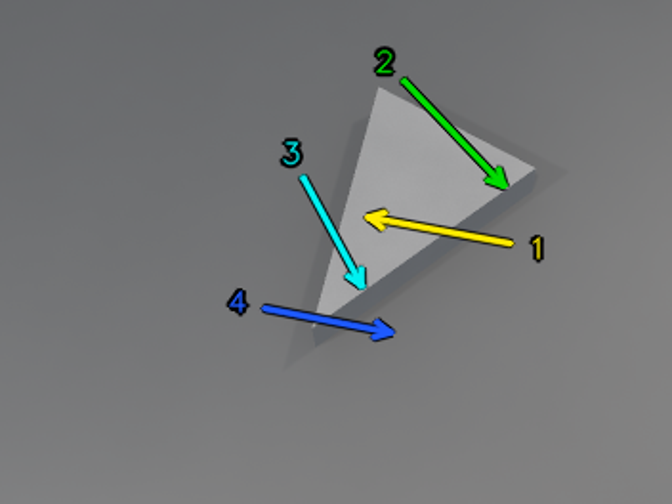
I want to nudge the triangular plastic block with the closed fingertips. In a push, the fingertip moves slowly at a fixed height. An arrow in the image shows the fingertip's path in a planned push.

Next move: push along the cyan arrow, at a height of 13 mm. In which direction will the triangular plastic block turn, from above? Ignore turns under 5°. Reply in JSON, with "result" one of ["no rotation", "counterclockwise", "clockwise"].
{"result": "counterclockwise"}
